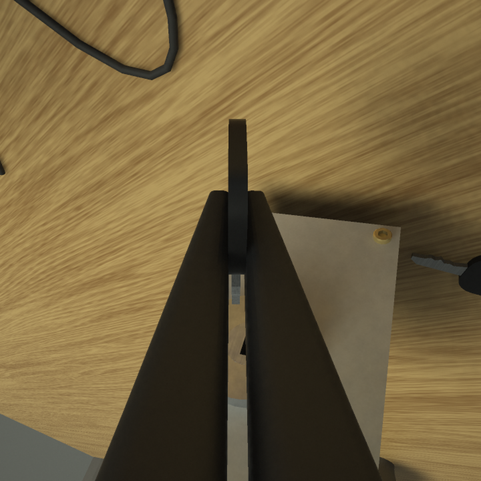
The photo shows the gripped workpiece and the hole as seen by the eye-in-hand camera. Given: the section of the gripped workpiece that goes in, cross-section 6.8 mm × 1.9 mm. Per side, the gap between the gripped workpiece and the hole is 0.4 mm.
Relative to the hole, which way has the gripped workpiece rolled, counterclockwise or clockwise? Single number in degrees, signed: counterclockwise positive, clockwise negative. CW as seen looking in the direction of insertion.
18
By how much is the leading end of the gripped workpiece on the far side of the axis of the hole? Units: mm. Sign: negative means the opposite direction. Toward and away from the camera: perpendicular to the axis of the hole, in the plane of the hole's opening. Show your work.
Leading end at (235, 300), hole at (248, 342)
Gap along the axis ≈ 21.5 mm
Pushed straight in, it lands at (248, 342)
Its miss has a component of 0.1 px farther from the camera
Scale that way ≈ 3.28 px/mm
Offset = 0.1 / 3.28 = 0.0 mm
Final answer: 0.0
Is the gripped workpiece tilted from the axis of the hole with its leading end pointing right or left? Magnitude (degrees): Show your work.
Leading end at (235, 300)
30 mm back along its center line: (236, 211)
If it were straight, that would be at (209, 213)
The difference has a component of 26.3 px right
At about 5.4 px/mm, that's 26.3 / 5.4 = 4.9 mm
Its tail end leans asin(4.9 / 30) = 9° that way, so its leading end points left
Final answer: Left, 9°
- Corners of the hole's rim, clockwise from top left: (247, 329), (256, 331), (248, 356), (239, 354)
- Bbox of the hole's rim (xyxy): [239, 329, 256, 356]
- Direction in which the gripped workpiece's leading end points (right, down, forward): [-0.02, 0.65, 0.76]
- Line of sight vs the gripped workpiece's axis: 33°
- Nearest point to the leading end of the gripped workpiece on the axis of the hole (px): (235, 300)
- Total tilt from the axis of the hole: 10°
